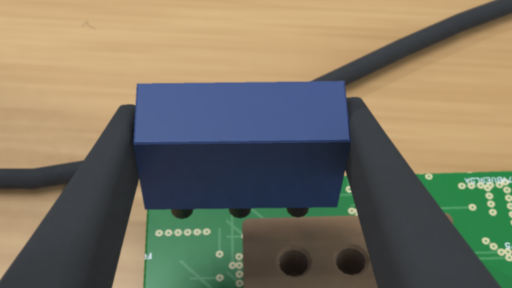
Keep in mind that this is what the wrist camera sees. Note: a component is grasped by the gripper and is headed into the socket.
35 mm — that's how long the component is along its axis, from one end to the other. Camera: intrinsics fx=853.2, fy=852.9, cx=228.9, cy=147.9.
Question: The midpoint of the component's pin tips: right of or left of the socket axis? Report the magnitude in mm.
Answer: 23.7 mm left

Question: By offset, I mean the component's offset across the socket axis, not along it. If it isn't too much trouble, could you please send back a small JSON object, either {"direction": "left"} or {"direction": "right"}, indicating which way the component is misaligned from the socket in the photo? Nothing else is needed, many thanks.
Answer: {"direction": "left"}

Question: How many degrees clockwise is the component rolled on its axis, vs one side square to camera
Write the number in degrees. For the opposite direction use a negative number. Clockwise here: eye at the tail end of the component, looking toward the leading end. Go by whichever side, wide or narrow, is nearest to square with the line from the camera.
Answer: -2

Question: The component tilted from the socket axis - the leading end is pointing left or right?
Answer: left

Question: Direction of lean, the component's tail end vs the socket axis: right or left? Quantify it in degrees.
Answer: 2 degrees right

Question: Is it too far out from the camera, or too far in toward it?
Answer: Too far out from the camera, 5.7 mm.

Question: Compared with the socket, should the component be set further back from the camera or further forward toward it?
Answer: Further forward

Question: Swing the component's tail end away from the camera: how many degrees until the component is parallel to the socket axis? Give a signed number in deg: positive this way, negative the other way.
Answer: 1

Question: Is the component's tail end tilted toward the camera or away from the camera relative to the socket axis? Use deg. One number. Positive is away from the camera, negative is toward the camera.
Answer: -1
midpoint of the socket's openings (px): (350, 259)
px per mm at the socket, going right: 4.8
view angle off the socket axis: 27 degrees
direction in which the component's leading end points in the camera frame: [0.00, 0.54, 0.84]
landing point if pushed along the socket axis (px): (241, 228)
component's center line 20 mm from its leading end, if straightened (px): (237, 154)
